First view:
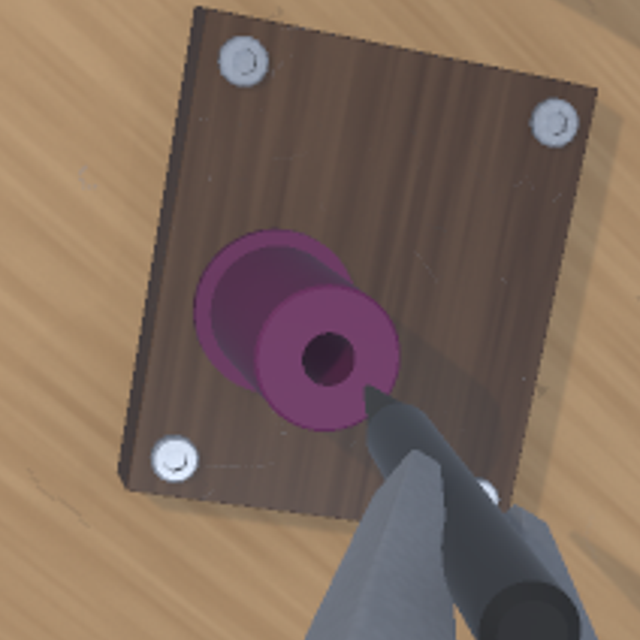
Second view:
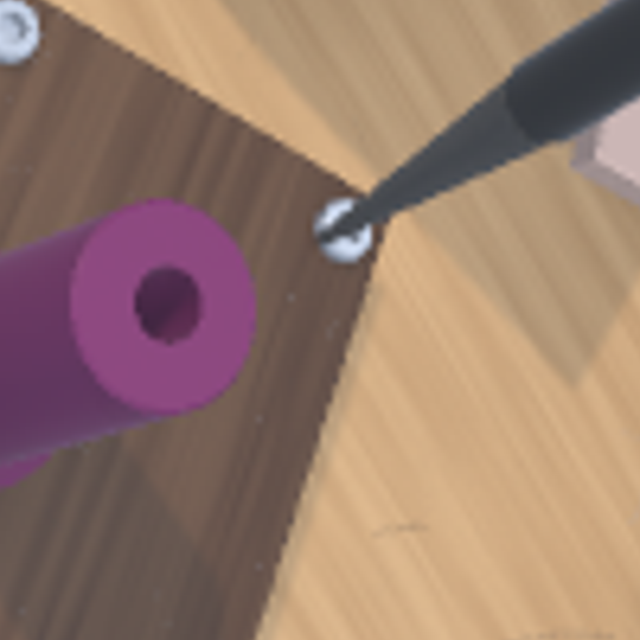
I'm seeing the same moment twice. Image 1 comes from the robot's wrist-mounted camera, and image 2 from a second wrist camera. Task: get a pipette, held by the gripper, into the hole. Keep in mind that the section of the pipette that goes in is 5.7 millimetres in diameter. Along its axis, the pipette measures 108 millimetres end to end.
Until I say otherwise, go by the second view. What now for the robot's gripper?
Tilt the pipette's tail end 7° toward the bottom of the picture and 5° away from the viewer, pivoting on its tip. Shift the pipette 1.0 mm toward the bottom of the picture. Then slide it straight in.
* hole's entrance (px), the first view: (328, 359)
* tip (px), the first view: (368, 389)
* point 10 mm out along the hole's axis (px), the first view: (347, 376)
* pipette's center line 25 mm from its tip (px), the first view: (392, 425)
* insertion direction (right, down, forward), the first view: [-0.27, -0.29, 0.92]
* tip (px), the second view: (321, 240)
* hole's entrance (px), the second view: (168, 304)
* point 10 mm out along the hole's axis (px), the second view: (237, 281)
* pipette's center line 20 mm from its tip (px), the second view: (455, 156)
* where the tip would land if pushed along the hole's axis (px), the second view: (167, 292)
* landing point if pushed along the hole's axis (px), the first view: (325, 352)
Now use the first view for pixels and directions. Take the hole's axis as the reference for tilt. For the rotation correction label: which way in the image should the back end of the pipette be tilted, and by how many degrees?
Right, 8°
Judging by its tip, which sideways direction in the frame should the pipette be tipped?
Left
